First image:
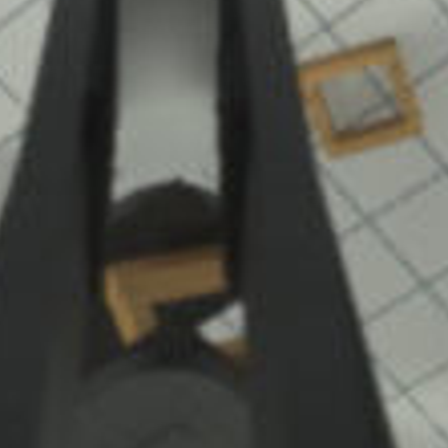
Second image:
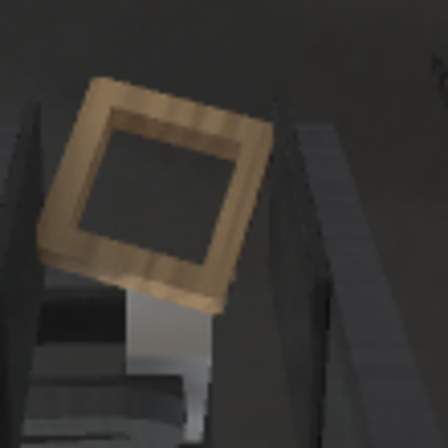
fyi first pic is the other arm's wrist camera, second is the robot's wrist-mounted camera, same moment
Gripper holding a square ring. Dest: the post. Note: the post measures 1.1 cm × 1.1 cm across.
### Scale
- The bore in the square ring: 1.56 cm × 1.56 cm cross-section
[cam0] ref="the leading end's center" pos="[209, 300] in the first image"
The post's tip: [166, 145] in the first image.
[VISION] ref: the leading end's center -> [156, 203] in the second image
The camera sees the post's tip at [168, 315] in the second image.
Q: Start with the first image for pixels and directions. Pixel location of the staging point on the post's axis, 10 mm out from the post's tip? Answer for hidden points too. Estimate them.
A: [165, 211]

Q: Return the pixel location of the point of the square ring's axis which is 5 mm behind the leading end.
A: [207, 330]

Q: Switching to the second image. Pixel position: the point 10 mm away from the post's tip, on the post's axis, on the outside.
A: [168, 289]

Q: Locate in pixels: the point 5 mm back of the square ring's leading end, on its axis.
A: [156, 185]

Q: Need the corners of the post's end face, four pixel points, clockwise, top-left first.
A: [125, 275], [210, 275], [211, 356], [125, 356]

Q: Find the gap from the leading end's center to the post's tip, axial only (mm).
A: 23.0

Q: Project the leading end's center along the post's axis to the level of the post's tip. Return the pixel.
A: [156, 273]

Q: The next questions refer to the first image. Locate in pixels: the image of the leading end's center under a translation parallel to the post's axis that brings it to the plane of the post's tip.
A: [214, 152]

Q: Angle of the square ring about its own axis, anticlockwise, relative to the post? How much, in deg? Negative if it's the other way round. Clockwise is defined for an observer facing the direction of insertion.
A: -18

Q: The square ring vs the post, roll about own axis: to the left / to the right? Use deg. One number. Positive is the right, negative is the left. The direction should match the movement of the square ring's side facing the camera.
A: 18

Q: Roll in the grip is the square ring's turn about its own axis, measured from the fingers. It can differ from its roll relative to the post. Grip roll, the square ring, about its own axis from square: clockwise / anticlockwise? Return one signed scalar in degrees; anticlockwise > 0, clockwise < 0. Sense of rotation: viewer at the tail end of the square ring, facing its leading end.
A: -18

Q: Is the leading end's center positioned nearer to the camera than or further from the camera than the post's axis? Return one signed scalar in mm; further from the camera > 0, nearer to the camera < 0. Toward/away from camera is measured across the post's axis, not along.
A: -1.3

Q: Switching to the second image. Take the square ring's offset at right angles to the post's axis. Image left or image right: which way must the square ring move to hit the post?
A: Image right
